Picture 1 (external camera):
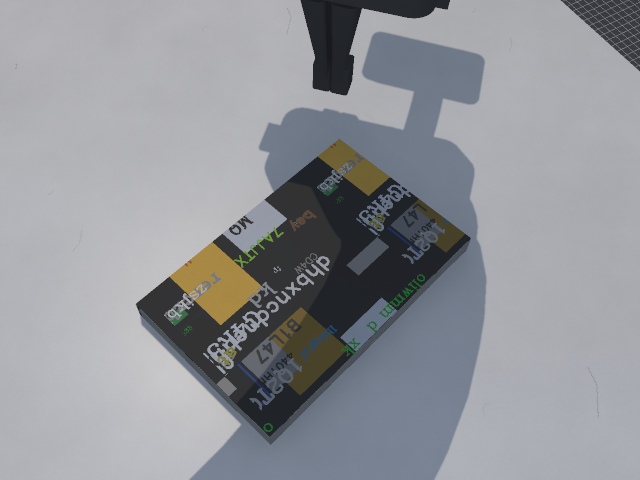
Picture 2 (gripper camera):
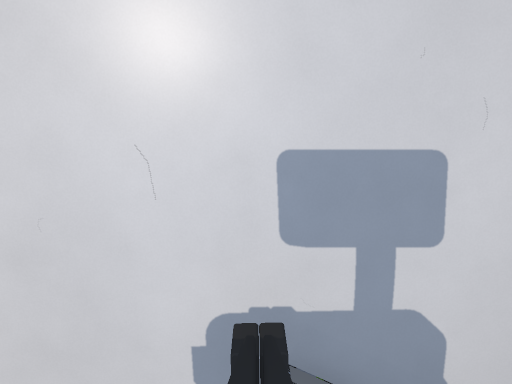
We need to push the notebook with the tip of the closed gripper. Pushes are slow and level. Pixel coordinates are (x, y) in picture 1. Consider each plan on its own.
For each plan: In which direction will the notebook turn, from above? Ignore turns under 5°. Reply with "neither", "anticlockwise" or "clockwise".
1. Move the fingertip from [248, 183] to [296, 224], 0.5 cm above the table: clockwise
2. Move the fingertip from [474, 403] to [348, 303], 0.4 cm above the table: neither
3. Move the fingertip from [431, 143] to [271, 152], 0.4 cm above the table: anticlockwise
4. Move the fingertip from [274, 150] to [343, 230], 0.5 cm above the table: clockwise
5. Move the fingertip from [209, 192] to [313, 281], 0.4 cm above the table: neither
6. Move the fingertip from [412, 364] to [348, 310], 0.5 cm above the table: neither
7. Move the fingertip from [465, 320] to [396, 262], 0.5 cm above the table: anticlockwise
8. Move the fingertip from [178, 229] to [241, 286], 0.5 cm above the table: anticlockwise
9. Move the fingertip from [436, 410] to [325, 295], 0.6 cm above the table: neither
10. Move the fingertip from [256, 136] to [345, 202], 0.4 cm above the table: clockwise
